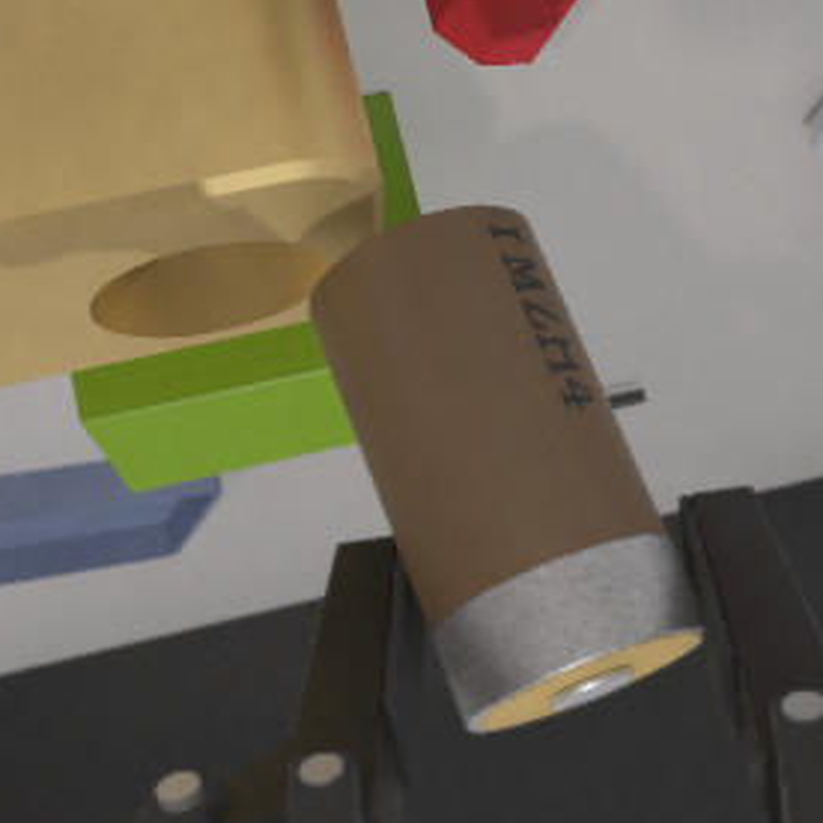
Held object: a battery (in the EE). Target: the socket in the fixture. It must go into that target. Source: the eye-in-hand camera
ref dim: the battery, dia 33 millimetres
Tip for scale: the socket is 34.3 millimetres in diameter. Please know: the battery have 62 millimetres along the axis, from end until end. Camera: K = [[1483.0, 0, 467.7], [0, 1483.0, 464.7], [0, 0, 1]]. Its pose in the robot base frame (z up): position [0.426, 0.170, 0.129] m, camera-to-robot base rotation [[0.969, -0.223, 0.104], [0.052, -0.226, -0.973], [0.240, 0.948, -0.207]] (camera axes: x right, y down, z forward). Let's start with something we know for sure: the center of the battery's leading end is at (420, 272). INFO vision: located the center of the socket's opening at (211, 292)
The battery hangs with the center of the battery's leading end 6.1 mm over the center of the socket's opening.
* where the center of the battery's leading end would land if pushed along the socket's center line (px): (410, 231)

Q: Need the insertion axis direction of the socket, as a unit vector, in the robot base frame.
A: [0.00, 0.00, -1.00]

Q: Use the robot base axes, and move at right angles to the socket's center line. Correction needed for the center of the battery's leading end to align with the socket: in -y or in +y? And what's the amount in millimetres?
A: -y, 7 mm

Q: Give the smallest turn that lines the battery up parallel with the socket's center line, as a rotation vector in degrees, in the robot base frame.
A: [6, -7, 0]

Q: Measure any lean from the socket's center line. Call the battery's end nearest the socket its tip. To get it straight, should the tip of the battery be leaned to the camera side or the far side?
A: Lean it 6° to the camera side.

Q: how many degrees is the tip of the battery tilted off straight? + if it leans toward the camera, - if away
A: -6°

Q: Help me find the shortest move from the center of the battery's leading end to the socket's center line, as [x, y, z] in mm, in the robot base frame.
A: [-28.7, -6.9, 0.0]

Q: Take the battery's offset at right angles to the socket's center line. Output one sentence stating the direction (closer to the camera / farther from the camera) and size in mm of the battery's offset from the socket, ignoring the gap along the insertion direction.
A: The battery is 6 mm closer to the camera.
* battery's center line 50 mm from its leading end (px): (557, 602)
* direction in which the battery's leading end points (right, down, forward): [-0.36, -0.88, 0.30]

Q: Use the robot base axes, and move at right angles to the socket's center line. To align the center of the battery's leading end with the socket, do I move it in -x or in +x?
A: -x
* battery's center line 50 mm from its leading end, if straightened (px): (509, 624)
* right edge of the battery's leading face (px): (531, 233)
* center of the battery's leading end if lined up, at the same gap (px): (220, 332)

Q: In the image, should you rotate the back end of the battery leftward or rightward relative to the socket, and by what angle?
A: Leftward, 7°
